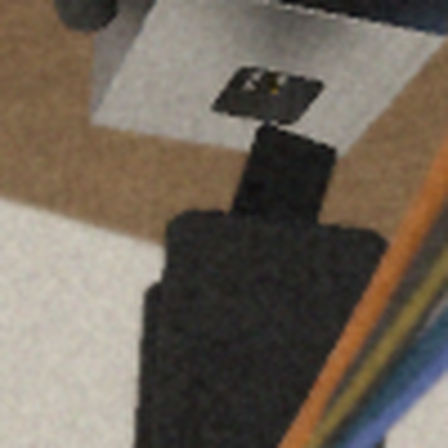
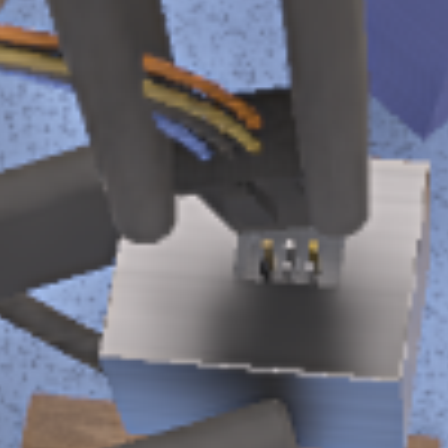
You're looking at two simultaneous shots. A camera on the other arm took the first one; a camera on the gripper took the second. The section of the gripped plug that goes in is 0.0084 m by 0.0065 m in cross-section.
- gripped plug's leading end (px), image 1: (289, 161)
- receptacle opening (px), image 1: (267, 97)
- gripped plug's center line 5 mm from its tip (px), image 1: (272, 214)
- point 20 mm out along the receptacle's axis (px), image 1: (255, 340)
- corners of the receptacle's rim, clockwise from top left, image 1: (239, 65), (329, 82), (293, 127), (207, 111)
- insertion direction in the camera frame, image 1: [0.03, -0.97, 0.23]
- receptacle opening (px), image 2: (290, 245)
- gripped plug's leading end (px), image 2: (280, 192)
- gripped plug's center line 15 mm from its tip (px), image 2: (234, 137)
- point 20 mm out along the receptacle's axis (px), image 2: (270, 112)
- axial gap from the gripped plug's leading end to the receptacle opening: 5.4 mm
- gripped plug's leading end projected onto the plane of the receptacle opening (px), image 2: (285, 225)
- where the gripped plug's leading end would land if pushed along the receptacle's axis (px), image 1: (292, 98)
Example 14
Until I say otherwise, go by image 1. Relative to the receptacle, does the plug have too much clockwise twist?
No.
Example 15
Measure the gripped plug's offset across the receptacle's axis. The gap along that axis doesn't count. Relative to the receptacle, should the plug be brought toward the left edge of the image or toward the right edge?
It should be brought toward the left edge.
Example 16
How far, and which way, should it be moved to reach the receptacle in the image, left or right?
2.0 mm left
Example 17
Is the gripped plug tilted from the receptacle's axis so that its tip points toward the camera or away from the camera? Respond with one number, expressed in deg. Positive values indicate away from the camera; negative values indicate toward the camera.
11
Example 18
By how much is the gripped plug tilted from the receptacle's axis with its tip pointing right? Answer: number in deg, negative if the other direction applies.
13
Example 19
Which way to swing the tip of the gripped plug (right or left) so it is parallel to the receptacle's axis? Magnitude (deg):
left, 13°
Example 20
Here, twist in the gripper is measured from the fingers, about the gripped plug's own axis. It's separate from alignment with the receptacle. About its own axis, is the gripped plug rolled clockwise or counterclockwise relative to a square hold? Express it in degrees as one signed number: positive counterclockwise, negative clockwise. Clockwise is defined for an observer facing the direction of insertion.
1
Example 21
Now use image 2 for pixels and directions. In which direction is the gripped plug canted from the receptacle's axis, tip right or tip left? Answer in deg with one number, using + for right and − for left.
11
